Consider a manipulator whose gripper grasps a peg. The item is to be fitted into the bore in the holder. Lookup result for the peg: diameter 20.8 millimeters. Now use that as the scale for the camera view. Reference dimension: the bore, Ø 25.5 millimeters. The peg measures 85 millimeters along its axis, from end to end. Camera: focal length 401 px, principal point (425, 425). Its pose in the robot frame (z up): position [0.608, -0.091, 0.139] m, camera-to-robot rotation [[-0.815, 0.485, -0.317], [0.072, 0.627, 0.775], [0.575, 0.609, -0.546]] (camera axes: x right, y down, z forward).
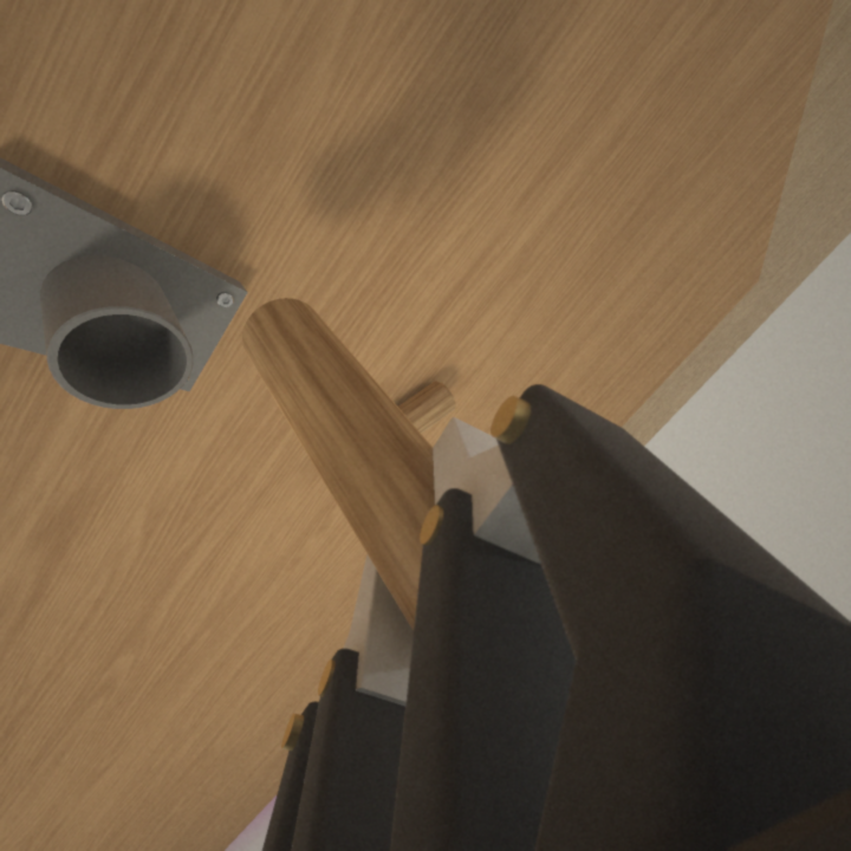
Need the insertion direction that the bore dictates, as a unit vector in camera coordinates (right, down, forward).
[-0.58, -0.61, 0.55]
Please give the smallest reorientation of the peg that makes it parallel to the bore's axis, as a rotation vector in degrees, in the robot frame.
[1, -1, 0]
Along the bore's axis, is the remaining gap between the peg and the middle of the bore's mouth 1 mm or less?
no
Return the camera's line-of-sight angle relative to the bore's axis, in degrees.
32 degrees
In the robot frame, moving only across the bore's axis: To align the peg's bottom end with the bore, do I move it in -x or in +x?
+x
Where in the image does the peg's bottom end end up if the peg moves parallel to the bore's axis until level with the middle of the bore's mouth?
(267, 313)
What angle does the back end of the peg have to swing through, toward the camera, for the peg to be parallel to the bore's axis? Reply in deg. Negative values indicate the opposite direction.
1
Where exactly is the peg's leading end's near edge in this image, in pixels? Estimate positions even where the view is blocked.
(271, 304)
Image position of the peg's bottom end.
(281, 331)
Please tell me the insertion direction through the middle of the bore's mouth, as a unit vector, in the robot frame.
[0.00, 0.00, -1.00]
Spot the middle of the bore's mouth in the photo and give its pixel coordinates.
(127, 362)
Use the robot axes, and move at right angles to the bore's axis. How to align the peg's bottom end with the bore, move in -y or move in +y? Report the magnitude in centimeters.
-y, 0.24 cm
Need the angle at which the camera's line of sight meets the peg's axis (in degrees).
36 degrees
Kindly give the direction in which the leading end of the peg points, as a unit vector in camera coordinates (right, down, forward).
[-0.56, -0.63, 0.53]
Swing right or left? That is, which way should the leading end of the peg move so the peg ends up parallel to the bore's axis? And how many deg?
left, 1 degree
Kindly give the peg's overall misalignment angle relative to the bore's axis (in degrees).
2 degrees
